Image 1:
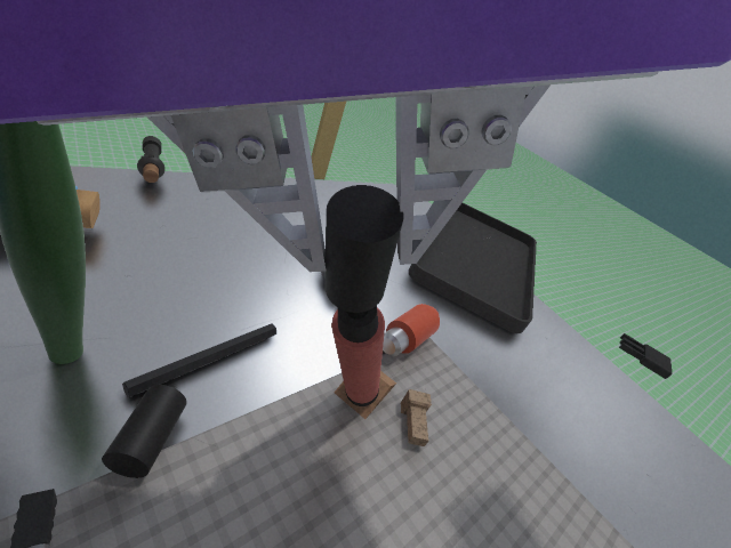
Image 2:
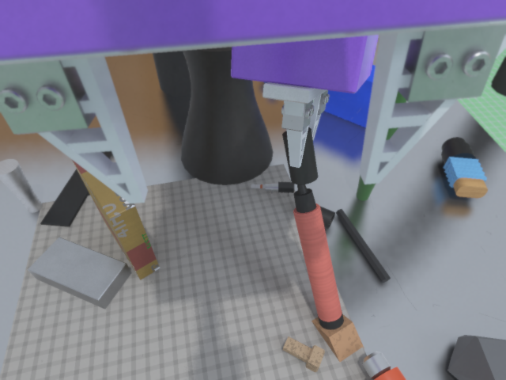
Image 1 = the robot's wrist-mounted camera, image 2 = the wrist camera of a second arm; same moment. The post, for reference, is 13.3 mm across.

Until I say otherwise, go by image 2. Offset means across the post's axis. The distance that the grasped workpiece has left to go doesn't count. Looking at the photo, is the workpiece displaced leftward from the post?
No

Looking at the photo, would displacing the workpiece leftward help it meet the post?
Yes

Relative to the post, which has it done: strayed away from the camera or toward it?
toward

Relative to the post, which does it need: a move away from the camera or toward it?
away
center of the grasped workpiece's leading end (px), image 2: (304, 178)

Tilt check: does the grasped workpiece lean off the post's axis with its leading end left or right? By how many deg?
2.4° left

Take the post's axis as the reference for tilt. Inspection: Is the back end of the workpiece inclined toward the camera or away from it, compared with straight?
The back end is inclined 7.3° toward the camera.

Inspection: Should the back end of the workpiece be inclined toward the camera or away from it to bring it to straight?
The back end should be inclined 7.3° away from the camera.
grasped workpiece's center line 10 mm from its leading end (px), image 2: (302, 164)
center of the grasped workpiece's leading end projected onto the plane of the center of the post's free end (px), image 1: (355, 288)
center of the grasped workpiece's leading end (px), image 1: (354, 286)
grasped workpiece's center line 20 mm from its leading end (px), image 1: (361, 242)
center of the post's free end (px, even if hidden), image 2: (300, 181)
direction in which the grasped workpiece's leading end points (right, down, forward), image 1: [-0.10, 0.56, 0.82]
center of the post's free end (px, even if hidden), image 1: (356, 297)
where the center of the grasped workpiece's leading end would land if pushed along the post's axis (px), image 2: (304, 180)
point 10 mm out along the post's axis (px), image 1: (355, 281)
